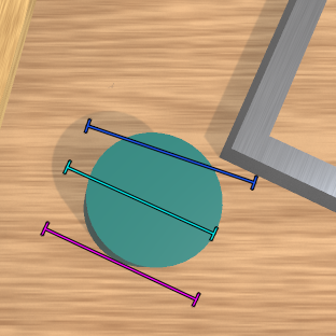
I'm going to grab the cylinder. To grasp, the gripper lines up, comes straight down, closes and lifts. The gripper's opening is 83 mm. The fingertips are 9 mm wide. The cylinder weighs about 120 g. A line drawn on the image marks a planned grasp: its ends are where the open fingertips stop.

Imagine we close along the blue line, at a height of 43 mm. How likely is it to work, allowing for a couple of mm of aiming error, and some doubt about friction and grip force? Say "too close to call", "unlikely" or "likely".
unlikely
